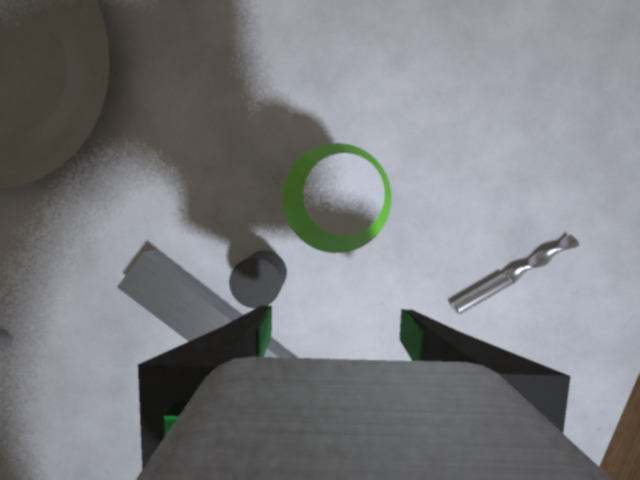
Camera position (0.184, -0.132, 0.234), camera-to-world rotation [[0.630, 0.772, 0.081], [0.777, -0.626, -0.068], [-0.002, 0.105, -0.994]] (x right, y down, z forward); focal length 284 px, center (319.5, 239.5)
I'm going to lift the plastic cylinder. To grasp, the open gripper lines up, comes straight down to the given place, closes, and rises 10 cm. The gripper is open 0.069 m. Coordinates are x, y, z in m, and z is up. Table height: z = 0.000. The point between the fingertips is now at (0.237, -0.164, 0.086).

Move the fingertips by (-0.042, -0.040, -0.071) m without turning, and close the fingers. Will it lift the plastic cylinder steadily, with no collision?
Yes.

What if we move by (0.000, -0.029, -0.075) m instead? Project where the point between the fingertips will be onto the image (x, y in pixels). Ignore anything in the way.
(303, 307)

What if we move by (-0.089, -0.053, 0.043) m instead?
(85, 275)

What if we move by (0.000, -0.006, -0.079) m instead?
(324, 289)

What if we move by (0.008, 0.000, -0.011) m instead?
(343, 325)
